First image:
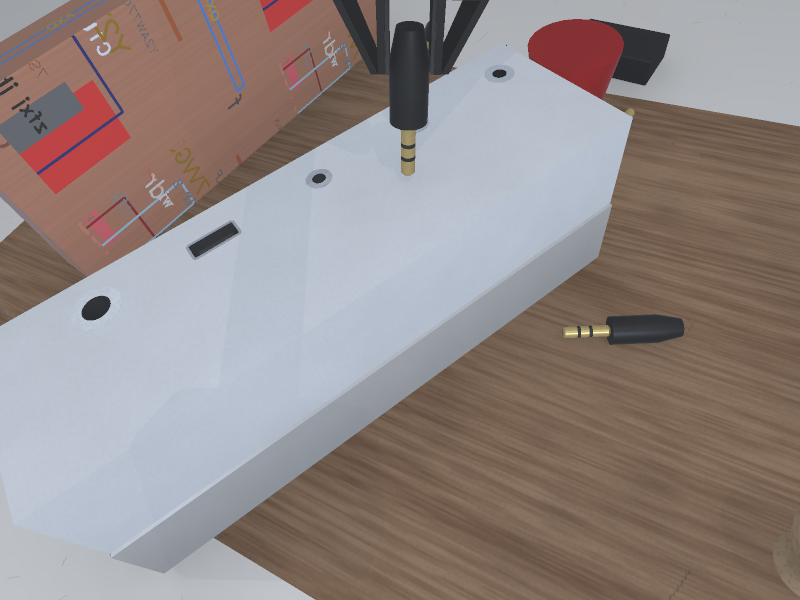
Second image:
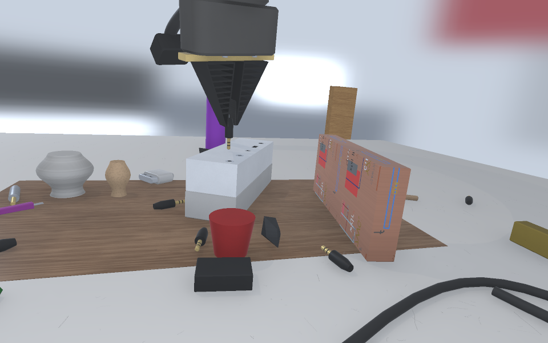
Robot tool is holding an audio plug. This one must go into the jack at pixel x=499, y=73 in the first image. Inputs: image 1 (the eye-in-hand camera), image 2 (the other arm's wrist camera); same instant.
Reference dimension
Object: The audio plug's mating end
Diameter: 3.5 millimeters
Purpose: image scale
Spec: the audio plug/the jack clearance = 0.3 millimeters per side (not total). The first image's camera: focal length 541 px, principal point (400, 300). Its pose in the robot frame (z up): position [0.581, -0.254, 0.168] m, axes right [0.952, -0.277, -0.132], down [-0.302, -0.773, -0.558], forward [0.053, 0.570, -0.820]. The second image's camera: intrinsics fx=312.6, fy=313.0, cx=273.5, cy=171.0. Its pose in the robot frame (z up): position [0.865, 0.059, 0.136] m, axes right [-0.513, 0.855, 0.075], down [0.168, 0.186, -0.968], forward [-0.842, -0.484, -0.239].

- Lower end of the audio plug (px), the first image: (407, 172)
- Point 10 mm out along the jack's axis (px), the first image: (500, 40)
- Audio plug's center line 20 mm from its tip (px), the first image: (408, 95)
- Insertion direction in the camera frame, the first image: [0.13, 0.56, 0.82]
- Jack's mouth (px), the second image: (229, 161)
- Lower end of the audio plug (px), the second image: (228, 149)
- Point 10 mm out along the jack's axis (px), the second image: (230, 150)
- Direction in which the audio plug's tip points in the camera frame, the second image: [-0.09, 0.90, 0.44]
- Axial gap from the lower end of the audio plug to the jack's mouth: 3 mm
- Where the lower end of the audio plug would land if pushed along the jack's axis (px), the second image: (228, 151)
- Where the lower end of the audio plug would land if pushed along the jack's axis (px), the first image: (409, 180)
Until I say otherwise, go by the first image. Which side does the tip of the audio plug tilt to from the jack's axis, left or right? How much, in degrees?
7 degrees left
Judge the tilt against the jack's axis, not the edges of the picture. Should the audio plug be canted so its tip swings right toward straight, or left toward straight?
Right
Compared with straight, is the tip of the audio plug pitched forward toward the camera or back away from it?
The tip is pitched forward toward the camera.
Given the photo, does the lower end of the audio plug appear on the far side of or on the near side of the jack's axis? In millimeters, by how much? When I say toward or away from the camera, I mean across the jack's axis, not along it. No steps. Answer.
41 mm to the near side
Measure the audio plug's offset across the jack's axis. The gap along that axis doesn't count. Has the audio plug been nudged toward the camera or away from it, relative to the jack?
Toward it
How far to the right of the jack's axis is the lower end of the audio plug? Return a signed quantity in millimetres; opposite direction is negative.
-26
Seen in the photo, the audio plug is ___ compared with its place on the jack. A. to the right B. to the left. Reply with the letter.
B
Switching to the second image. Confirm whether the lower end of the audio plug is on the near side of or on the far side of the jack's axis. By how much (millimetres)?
49 mm to the far side
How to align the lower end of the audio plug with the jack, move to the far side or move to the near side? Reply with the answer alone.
Near side
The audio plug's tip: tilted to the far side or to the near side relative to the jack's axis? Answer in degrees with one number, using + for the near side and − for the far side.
-12
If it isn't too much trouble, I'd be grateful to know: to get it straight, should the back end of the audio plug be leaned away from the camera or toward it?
Away
